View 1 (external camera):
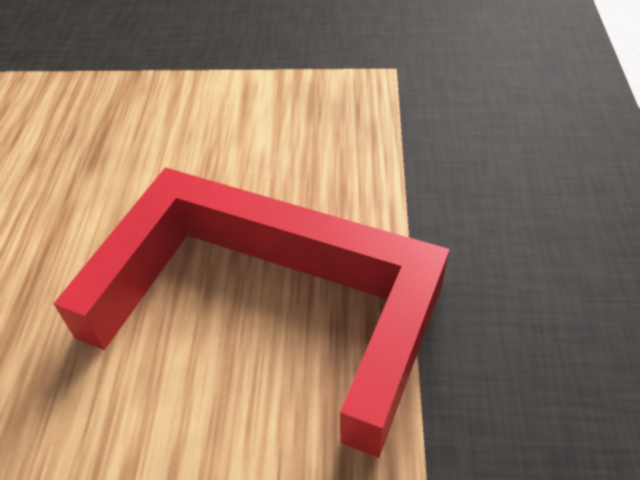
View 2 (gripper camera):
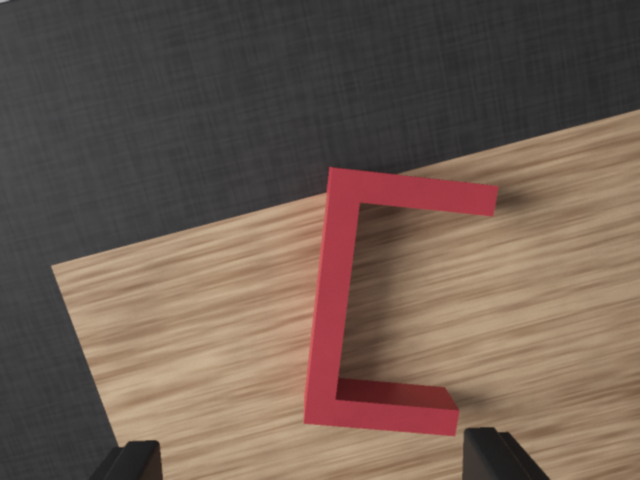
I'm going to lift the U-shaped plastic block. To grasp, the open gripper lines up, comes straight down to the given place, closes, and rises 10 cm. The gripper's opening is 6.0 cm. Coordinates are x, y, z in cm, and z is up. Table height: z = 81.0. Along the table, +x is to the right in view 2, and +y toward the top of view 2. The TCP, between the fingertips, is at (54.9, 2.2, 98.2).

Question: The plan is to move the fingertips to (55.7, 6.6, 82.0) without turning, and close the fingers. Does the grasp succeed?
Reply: No

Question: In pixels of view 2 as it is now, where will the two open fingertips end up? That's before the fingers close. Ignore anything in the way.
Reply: (266, 194) and (379, 191)
